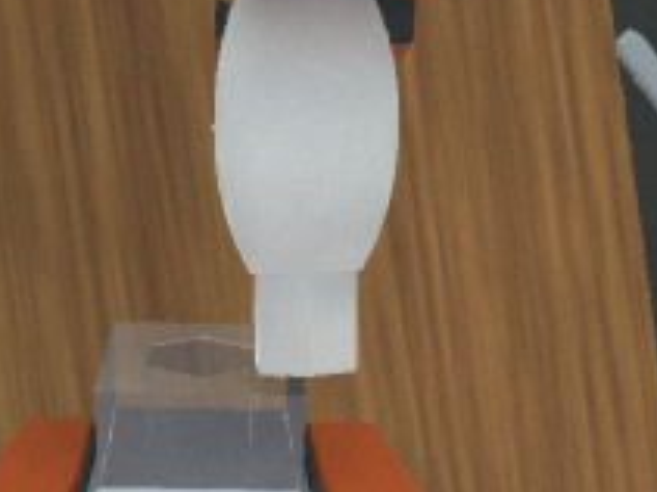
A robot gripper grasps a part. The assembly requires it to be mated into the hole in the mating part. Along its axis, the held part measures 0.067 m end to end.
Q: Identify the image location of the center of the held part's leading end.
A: [305, 370]
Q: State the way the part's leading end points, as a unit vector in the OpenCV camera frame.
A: [0.04, 0.98, 0.19]
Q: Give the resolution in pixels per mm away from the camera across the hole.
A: 2.7
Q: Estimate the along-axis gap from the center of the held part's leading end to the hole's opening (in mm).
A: 2 mm
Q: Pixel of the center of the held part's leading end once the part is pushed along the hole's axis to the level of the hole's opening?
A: [304, 386]
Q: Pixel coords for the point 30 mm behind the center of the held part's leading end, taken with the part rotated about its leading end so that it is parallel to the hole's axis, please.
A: [321, 98]
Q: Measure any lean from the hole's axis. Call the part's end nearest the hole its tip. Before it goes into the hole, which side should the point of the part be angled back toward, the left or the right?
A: It should be angled back toward the left.
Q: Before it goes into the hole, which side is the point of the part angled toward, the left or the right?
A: It's angled toward the right.
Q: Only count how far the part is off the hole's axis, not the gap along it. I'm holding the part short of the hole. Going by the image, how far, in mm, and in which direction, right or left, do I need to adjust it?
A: 13 mm, left
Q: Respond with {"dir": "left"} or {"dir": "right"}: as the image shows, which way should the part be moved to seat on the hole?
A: {"dir": "left"}
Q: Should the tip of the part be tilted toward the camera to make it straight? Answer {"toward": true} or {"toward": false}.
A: {"toward": false}
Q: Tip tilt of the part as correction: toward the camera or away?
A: As correction, the tip should be tilted 14° away from the camera.
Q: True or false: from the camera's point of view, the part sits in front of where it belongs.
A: True
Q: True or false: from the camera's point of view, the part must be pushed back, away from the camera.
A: True
